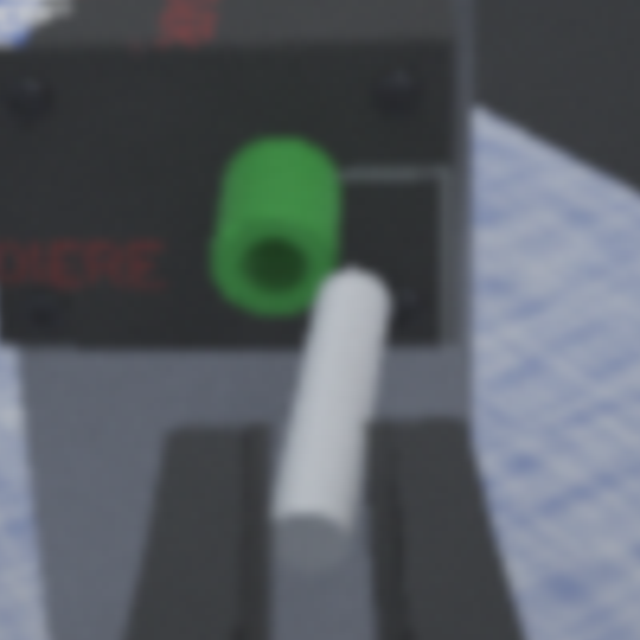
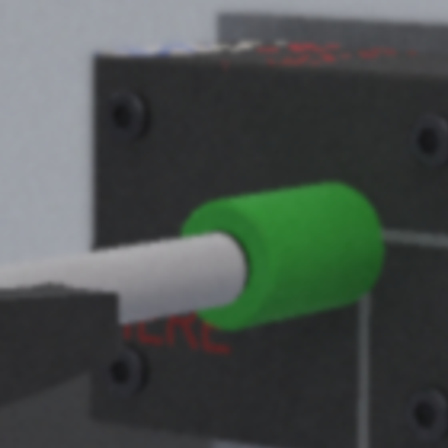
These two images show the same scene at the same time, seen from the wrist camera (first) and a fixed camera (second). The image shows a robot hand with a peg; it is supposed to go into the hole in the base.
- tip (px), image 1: (353, 301)
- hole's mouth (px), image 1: (274, 266)
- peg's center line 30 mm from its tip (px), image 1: (311, 520)
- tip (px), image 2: (219, 269)
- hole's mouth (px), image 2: (222, 265)
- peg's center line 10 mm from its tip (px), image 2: (123, 285)
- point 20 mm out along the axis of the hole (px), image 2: (49, 298)
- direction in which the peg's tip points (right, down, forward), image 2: [0.56, -0.02, 0.83]
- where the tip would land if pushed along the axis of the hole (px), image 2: (288, 256)
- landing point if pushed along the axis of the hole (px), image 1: (353, 251)
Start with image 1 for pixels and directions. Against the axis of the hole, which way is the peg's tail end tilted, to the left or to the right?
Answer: left
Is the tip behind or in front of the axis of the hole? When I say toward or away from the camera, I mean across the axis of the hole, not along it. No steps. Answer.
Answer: in front
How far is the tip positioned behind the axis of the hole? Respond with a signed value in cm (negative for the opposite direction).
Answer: -0.18
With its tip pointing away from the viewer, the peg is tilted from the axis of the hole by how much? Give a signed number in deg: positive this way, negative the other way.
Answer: -0.5
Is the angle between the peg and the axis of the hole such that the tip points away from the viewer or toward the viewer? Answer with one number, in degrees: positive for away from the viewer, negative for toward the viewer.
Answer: -0.5
